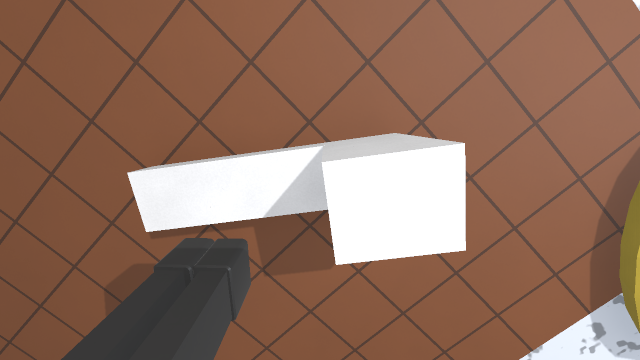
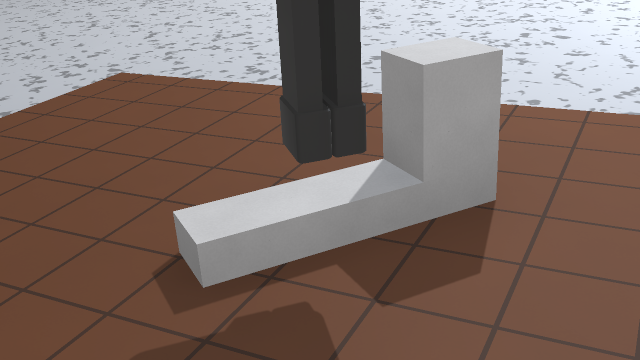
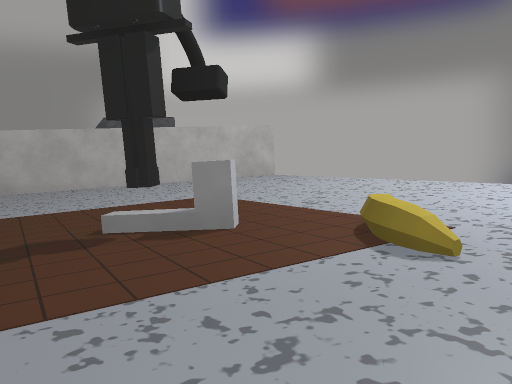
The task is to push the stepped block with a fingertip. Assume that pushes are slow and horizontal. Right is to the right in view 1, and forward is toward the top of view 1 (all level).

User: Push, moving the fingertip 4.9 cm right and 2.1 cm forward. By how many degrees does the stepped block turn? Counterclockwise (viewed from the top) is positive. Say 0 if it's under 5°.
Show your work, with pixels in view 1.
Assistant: The push goes from (218, 262) to (360, 207).
In view 1, it goes mostly right.
The center of mass is at (310, 183). Projected to the push's height, it's at (306, 197).
The push's line passes below the center of mass.
Pushing right, below the center of mass, turns it counterclockwise.
Answer: 7

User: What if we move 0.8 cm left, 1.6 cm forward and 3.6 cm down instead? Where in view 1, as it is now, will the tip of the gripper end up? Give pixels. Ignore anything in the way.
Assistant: (231, 191)
